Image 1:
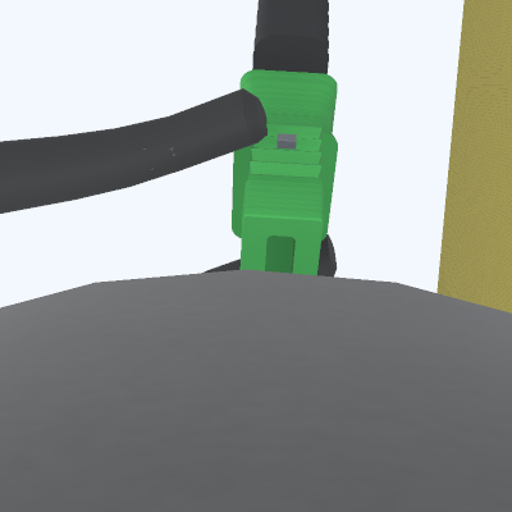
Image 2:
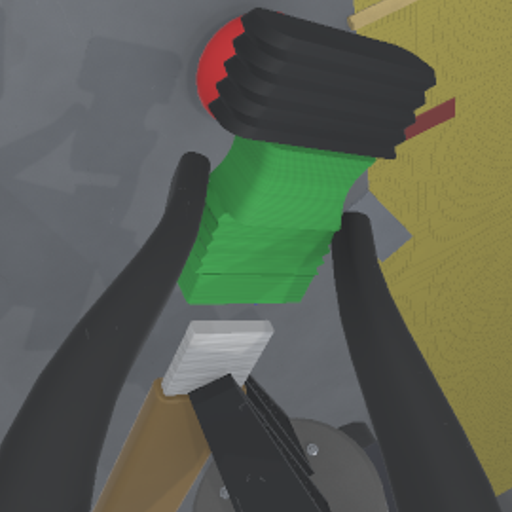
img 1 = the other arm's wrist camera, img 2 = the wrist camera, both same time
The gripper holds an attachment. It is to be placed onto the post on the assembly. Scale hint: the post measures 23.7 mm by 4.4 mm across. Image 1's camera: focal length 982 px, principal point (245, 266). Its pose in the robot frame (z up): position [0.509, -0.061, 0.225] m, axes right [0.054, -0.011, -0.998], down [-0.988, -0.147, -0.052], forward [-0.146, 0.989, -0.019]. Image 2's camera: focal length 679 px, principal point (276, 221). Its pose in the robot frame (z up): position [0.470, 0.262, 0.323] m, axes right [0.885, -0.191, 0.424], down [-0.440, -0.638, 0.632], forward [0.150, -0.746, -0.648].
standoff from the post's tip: 9.1 mm
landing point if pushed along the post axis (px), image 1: (279, 318)
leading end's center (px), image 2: (236, 285)
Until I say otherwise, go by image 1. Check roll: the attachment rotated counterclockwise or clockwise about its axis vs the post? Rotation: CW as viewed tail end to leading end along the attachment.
counterclockwise
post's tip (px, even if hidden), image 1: (245, 316)
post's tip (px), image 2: (233, 326)
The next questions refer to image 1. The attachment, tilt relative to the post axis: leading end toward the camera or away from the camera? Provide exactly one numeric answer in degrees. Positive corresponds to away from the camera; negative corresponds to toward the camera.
0.3
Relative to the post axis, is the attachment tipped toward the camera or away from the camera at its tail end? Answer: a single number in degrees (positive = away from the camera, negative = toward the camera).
-0.3
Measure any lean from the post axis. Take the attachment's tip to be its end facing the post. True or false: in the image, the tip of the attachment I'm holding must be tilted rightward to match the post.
True
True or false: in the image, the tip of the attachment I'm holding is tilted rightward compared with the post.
False
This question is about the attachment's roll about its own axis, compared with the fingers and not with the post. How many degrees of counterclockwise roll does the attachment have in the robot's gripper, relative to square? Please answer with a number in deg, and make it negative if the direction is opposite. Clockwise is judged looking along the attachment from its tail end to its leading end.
24.8
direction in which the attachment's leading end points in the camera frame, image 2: [-0.38, 0.79, 0.48]
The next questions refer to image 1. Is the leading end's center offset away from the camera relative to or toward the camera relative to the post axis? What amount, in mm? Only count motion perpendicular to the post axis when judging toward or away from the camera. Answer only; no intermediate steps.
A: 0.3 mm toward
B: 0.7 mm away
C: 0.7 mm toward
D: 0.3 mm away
B
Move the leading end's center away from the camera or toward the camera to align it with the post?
toward
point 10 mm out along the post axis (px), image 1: (245, 277)
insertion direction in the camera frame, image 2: [-0.39, 0.76, 0.52]
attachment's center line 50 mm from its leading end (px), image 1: (286, 119)
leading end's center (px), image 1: (277, 282)
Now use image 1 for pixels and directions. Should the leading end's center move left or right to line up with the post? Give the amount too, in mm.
left, 6.1 mm
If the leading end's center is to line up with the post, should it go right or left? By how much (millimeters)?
left, 6.1 mm
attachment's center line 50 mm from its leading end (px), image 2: (314, 117)
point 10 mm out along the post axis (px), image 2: (247, 299)
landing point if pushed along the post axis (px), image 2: (224, 309)
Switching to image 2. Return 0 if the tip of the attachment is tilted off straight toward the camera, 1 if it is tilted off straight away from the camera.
0
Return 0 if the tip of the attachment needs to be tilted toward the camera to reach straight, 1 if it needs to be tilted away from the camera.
1
